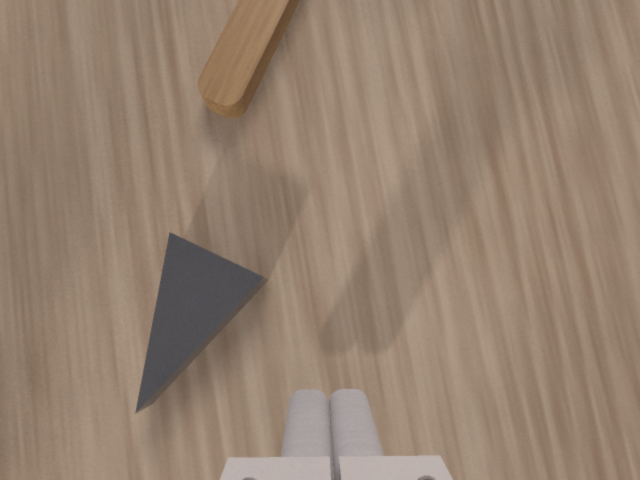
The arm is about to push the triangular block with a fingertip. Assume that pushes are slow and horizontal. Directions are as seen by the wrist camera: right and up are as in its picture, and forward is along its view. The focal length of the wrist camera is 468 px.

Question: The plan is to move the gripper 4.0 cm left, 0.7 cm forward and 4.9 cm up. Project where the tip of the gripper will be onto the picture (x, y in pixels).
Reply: [218, 259]

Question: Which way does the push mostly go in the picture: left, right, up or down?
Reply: up

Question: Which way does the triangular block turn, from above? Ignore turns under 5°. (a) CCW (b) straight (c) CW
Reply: a

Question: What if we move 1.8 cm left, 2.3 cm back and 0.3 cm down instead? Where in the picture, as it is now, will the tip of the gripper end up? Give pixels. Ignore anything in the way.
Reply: [267, 437]
